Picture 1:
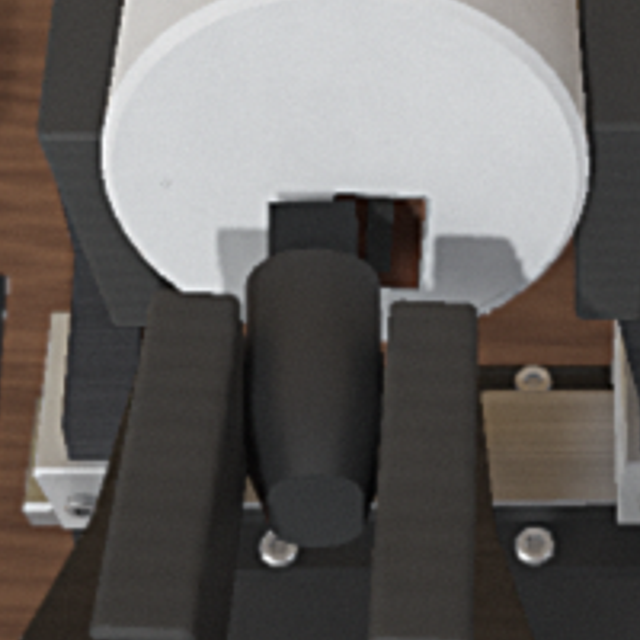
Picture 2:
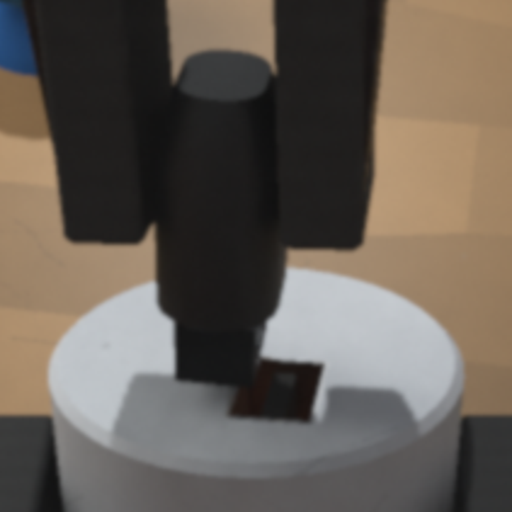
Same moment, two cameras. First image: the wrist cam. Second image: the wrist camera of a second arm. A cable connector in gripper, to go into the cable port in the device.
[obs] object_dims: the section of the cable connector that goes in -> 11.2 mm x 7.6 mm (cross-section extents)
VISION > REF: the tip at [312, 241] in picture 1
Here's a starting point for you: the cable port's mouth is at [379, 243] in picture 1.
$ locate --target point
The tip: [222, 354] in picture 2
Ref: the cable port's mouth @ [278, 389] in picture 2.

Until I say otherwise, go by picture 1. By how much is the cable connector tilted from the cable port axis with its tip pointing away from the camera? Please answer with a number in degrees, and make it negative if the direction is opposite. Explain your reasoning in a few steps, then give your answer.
If it were straight, the cable connector would be seen about 45° from end-on
It's seen about 49° from end-on
Its rear end leans 49 - 45 = 4° farther from the camera, so its tip points closer to the camera
Final answer: -4
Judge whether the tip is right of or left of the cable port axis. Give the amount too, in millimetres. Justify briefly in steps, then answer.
Tip at [312, 241], cable port at [379, 243]
Gap along the axis ≈ 2.2 mm
Pushed straight in, it lands at [313, 224]
Its miss has a component of 66.0 px left
Scale that way ≈ 11.11 px/mm
Offset = 66.0 / 11.11 = 5.9 mm
Final answer: left, 5.9 mm
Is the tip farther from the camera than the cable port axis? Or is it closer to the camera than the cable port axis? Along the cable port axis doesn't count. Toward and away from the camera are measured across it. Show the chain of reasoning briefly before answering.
Picture 1: tip at [312, 241], cable port at [379, 243]
Picture 2: tip at [222, 354], cable port at [278, 389]
Let g be the gap along the axis, d the offset away from picture 1's camera, and s the offset to the right in picture 1
s ≈ -5.9 mm
In picture 1 it looks 0.0 mm out along the axis: 0.7 g + 0.71 d + 0.02 s = 0.0
In picture 2 it looks 3.4 mm out along the axis: 0.86 g - 0.5 d - 0.08 s = 3.4
Solving: g = 2.2 mm, d = -2.0 mm
Final answer: closer
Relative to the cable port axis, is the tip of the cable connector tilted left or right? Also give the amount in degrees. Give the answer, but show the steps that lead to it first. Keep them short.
Tip at [312, 241]
20 mm back along its center line: [315, 424]
If it were straight, that would be at [303, 414]
The difference has a component of 11.9 px right
At about 12.14 px/mm, that's 11.9 / 12.14 = 1.0 mm
Its rear end leans asin(1.0 / 20) = 3° that way, so its tip points left
Final answer: left, 3°
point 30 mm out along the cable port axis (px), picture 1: [372, 507]
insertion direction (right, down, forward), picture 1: [-0.01, -0.80, 0.60]
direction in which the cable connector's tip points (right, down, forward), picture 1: [-0.05, -0.84, 0.54]
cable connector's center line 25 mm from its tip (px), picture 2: [224, 114]
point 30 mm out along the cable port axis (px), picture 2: [276, 86]
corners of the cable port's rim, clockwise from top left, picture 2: [248, 357], [325, 363], [310, 422], [228, 416]
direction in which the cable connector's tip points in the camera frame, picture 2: [-0.06, 0.76, 0.65]
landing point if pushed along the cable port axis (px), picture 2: [222, 374]
